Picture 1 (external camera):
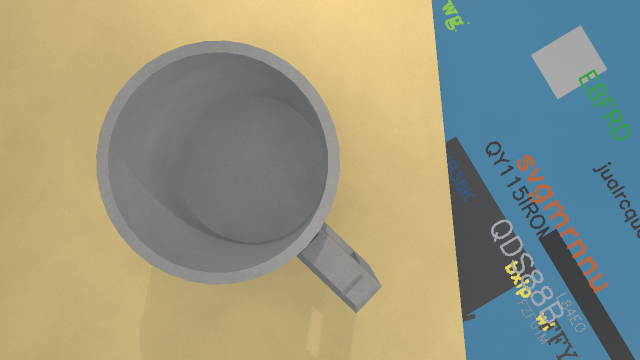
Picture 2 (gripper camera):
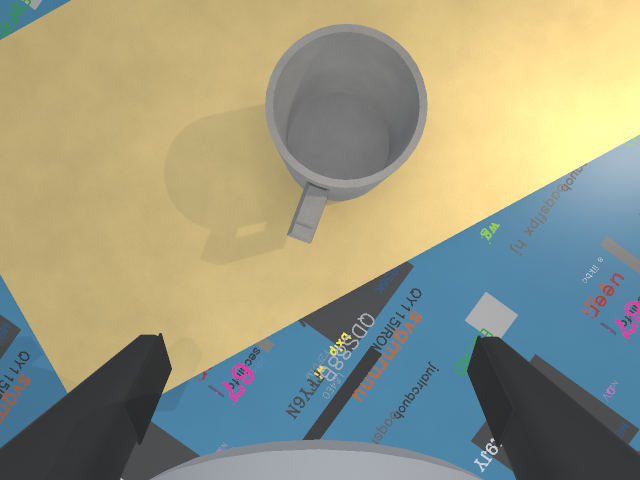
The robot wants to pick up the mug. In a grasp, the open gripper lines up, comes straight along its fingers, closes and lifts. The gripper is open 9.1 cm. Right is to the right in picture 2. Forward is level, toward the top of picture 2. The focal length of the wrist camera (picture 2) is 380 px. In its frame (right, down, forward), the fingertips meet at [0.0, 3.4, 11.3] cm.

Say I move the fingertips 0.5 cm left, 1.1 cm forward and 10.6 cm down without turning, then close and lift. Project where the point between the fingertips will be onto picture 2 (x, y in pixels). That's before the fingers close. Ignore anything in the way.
[310, 274]

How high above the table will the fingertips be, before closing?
2.9 cm

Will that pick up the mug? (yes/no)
no

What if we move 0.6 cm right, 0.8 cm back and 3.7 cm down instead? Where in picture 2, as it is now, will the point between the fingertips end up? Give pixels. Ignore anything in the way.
[335, 341]

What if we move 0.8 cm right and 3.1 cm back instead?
[346, 454]

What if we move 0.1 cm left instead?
[317, 352]

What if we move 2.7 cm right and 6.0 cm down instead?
[379, 310]
